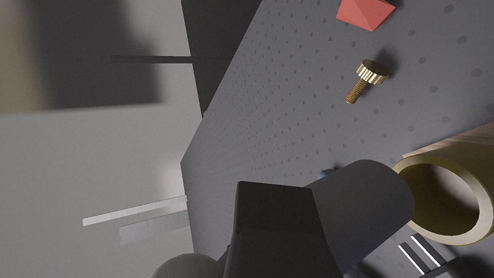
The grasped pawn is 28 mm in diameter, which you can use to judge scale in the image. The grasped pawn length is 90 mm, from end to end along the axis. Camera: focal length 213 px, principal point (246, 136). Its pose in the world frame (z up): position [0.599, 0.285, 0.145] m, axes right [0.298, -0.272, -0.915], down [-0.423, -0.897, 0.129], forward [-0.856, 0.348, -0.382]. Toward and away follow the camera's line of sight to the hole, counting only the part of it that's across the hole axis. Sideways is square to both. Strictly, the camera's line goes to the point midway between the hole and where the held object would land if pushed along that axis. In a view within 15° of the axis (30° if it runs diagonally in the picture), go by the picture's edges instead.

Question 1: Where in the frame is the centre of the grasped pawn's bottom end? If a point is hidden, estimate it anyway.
(375, 192)

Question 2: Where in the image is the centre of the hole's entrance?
(430, 198)

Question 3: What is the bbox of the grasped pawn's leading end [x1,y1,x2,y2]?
[345, 160, 413, 225]

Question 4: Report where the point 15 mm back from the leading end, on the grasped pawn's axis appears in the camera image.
(351, 207)

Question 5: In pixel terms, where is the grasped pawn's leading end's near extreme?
(403, 179)

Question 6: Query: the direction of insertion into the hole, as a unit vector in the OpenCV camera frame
[0.92, -0.13, 0.38]

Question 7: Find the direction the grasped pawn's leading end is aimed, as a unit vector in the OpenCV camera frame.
[0.86, -0.27, 0.43]

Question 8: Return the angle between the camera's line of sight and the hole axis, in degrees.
33

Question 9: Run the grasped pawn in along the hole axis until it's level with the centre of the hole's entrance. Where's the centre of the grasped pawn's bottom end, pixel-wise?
(416, 178)

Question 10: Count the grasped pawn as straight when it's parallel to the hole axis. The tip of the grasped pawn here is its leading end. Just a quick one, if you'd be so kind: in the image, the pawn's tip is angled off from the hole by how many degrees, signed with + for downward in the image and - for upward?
-9°

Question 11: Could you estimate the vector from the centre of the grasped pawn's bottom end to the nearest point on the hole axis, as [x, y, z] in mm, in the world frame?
[1.0, -9.2, 0.0]

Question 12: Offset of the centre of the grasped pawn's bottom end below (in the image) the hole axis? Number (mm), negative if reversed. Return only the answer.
-9

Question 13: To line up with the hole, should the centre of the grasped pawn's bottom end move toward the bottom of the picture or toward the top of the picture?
Down

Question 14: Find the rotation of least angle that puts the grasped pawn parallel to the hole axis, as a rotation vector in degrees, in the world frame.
[-9, 0, 0]

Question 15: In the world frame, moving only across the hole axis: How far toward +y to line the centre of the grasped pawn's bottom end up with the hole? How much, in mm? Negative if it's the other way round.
-9

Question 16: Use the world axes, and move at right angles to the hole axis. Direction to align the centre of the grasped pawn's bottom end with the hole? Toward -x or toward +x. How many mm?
1 mm +x

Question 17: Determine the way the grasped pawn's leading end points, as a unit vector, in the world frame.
[0.00, 0.15, -0.99]

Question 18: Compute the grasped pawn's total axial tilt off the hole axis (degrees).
9
